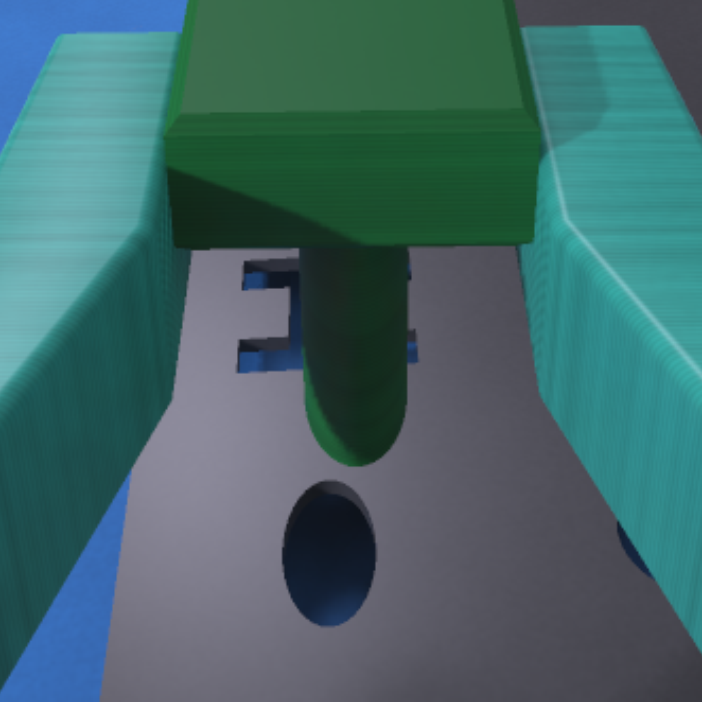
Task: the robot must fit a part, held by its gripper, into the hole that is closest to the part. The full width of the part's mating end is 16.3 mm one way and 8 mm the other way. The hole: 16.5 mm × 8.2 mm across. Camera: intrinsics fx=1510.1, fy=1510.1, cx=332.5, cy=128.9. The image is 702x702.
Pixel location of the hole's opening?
[329, 549]

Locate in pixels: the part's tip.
[355, 390]

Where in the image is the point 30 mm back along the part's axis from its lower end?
[350, 57]

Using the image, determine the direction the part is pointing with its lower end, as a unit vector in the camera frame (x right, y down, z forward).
[0.02, 0.84, 0.55]

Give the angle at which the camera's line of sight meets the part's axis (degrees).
47 degrees

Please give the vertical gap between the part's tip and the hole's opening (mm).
21.4 mm

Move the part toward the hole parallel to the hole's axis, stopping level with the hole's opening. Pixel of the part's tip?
[370, 576]

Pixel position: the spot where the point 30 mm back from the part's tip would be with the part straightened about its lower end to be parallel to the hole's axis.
[329, 58]

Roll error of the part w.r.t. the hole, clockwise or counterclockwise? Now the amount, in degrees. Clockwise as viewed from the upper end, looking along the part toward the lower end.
clockwise, 1 degree

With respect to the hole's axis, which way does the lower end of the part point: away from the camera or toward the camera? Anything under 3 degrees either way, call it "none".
none

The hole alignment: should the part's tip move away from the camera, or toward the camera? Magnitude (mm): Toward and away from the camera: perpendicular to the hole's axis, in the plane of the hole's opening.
away, 3.3 mm

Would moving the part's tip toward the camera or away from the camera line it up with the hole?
away

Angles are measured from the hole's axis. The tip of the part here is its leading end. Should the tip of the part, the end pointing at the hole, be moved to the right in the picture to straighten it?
Yes

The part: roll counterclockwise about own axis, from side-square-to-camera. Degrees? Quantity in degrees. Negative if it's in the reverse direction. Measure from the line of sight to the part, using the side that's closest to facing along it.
0

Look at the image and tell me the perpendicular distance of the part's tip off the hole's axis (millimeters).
4.7 mm
